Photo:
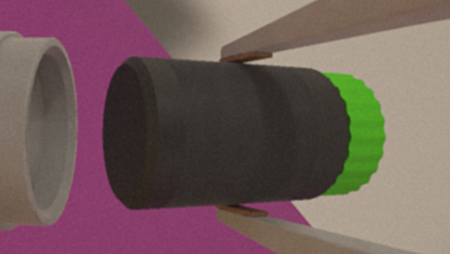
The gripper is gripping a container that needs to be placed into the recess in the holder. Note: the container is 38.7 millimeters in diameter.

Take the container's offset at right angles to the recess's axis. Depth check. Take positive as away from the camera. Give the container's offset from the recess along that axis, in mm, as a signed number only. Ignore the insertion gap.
-3.4

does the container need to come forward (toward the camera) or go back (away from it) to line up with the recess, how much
back, 3.4 mm

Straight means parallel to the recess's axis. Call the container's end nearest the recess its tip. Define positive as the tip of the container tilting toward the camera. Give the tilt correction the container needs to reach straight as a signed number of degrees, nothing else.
-27

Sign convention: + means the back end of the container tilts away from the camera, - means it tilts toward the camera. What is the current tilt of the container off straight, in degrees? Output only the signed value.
+27
